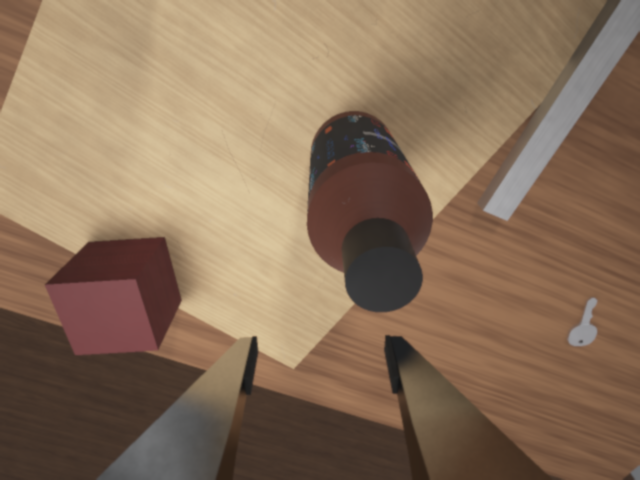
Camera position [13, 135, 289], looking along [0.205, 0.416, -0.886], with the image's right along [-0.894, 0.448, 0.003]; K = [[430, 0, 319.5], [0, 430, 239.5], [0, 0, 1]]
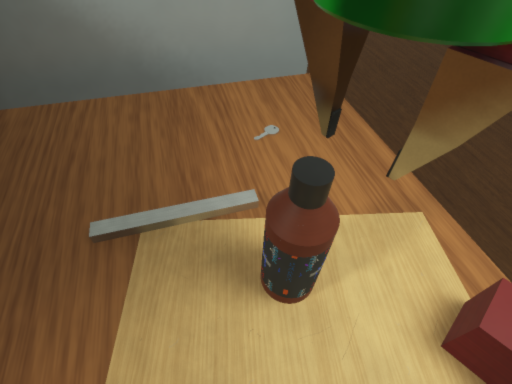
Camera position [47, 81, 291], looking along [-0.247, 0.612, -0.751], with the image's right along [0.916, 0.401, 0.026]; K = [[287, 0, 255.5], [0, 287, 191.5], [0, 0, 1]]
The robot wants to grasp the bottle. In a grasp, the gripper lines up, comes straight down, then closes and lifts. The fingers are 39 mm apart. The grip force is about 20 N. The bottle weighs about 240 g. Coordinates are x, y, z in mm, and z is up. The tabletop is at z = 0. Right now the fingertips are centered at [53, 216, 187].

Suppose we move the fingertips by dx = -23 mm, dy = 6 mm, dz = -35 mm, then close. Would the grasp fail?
No
